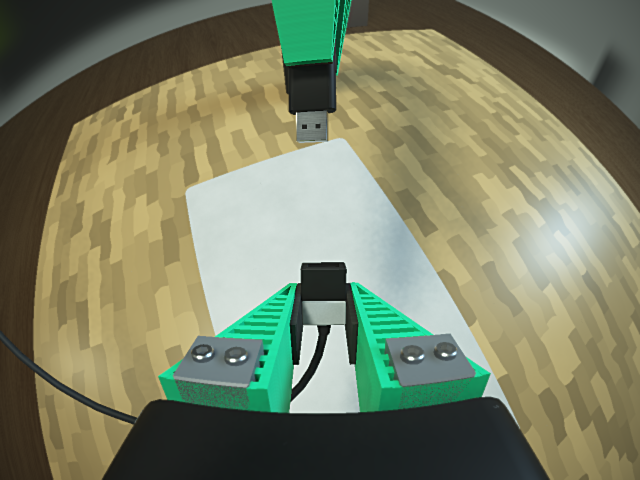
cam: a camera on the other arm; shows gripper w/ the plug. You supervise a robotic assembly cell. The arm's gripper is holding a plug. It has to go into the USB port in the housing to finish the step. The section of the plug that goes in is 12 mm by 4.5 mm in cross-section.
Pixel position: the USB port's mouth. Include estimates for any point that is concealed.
(323, 265)

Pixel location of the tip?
(312, 141)

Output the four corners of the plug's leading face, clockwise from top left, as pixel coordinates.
(296, 141), (327, 140), (328, 141), (299, 143)

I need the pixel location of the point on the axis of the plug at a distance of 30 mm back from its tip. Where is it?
(312, 70)

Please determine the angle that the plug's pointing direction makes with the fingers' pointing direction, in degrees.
0°

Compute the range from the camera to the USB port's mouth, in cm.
11.6 cm

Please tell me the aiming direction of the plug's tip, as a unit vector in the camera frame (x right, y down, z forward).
[0.01, 0.98, 0.18]

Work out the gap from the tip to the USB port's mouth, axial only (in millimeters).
48 mm

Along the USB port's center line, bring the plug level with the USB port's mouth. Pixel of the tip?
(314, 262)

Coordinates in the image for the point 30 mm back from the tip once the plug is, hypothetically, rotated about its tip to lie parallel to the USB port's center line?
(312, 70)

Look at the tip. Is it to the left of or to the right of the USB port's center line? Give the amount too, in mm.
left, 4 mm

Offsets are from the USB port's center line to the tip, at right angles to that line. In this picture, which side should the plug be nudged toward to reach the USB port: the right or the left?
It should be nudged toward the right.

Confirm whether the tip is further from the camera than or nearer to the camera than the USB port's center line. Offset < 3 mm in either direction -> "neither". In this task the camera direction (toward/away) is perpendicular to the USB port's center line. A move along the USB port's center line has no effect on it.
further

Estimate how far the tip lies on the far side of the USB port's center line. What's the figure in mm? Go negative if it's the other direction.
5

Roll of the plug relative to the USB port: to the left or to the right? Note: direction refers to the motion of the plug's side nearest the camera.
left

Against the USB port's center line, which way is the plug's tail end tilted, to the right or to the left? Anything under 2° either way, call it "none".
none

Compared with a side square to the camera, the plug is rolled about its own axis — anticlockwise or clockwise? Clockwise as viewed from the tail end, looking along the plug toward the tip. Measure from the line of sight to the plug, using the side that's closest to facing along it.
clockwise

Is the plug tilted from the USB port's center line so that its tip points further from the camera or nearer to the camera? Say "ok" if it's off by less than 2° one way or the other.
ok
